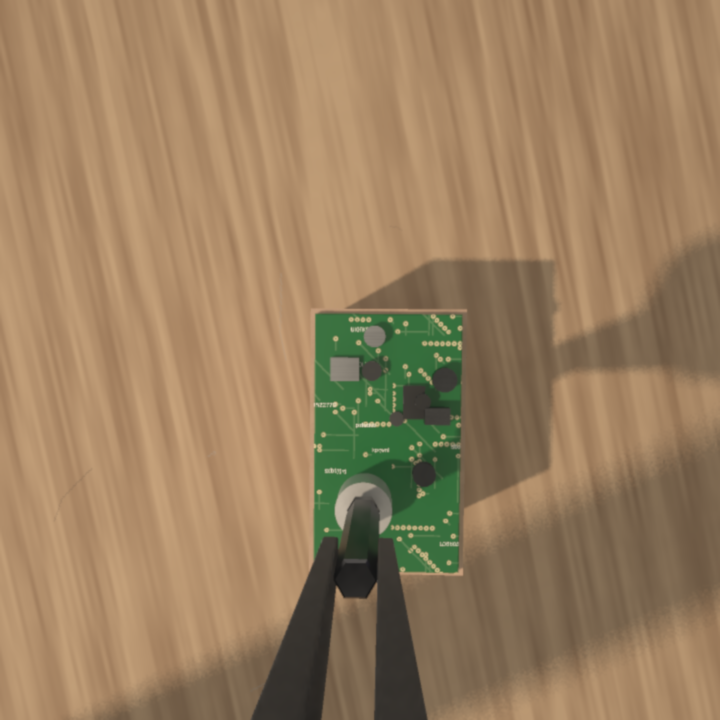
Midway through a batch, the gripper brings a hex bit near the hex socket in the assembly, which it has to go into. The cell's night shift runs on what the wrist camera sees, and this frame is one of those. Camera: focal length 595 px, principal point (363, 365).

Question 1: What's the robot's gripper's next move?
It's lined up and straight, so guide it straight in.

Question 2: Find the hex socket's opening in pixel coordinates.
(363, 510)

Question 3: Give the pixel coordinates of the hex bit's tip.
(363, 513)

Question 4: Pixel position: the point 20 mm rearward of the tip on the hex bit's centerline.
(360, 536)

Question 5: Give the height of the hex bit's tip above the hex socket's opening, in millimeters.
2.6 mm

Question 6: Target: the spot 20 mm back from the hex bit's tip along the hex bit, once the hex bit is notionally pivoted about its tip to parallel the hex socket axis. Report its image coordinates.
(360, 536)

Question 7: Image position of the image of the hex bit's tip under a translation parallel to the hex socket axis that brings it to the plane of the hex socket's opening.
(363, 510)
